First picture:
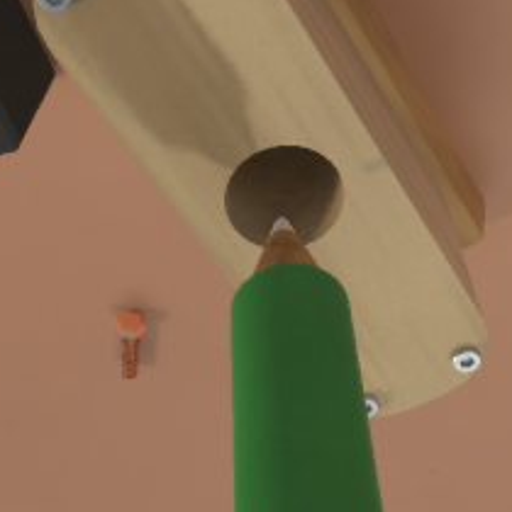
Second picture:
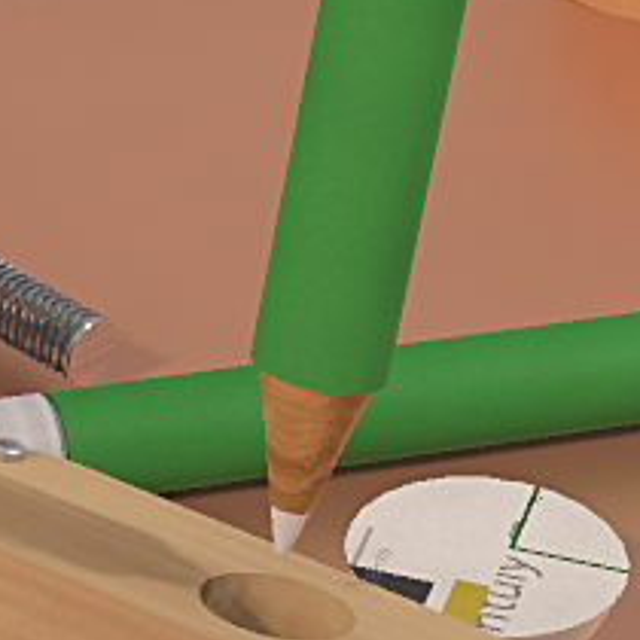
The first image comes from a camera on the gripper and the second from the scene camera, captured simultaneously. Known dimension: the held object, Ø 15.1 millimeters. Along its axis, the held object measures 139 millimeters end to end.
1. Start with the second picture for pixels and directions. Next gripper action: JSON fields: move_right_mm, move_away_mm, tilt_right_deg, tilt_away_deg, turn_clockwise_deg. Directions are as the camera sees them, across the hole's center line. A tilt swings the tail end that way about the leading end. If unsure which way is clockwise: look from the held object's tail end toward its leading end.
{"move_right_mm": 0.8, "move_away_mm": 0.2, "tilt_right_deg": 0, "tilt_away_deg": 0, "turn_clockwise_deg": 0}
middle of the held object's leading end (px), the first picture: (281, 222)
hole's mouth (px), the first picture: (284, 199)
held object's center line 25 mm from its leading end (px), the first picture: (291, 328)
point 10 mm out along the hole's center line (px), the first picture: (288, 236)
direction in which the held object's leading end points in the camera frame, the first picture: [0.04, -0.67, 0.74]
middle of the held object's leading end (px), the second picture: (281, 551)
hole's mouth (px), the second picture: (277, 606)
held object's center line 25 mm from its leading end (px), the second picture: (324, 339)
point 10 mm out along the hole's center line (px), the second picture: (294, 523)
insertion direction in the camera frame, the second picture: [-0.19, 0.91, 0.36]
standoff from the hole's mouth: 6.5 mm
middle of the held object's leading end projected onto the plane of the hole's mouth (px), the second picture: (270, 605)
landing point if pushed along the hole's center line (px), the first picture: (279, 198)
